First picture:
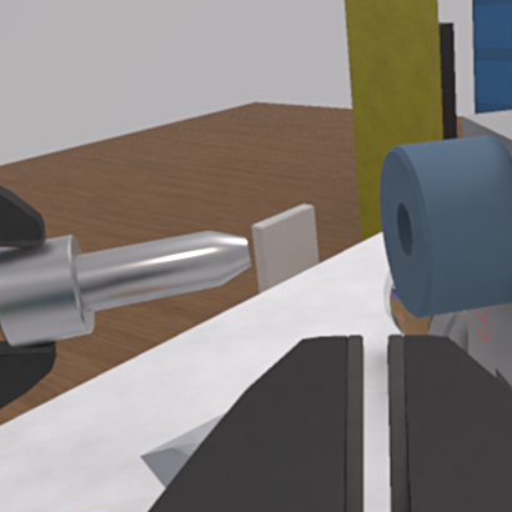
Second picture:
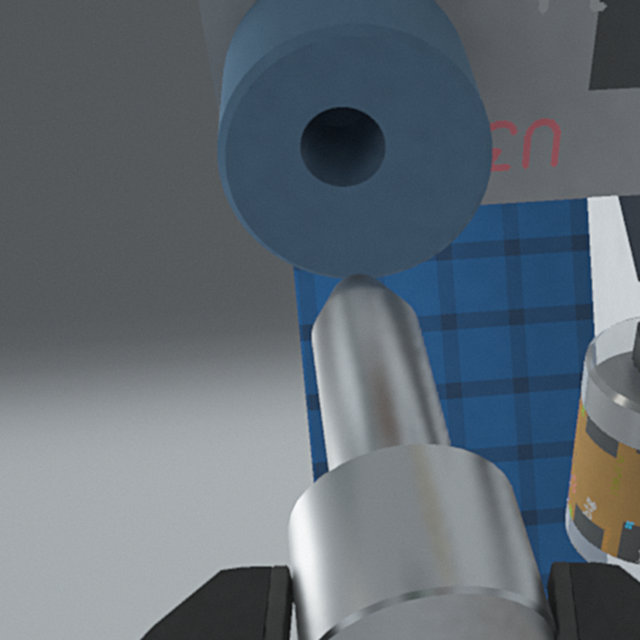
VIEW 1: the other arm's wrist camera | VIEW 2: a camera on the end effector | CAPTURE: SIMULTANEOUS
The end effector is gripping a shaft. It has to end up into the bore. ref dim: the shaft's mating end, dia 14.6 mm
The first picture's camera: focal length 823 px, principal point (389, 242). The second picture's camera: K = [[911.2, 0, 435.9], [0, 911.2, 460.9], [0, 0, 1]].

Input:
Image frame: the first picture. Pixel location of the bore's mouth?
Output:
(404, 229)
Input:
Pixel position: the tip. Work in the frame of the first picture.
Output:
(248, 251)
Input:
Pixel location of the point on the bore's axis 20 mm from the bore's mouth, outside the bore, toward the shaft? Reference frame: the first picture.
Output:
(333, 239)
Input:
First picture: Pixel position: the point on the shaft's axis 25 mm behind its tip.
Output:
(151, 270)
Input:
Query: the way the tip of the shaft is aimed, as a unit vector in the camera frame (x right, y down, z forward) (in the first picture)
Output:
[0.96, -0.19, 0.21]
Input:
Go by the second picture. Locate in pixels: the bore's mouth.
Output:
(343, 148)
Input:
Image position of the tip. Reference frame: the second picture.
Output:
(358, 296)
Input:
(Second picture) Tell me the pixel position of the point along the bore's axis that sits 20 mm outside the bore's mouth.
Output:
(349, 209)
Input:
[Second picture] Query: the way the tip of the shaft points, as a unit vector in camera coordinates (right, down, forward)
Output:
[-0.18, -0.72, 0.68]
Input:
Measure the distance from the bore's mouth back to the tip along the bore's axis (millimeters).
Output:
43.1
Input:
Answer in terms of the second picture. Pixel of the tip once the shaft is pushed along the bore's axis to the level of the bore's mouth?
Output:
(343, 148)
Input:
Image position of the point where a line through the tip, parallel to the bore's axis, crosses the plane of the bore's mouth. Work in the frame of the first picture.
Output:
(404, 229)
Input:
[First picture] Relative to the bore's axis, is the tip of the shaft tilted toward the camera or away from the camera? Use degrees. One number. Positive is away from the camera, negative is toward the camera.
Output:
-1
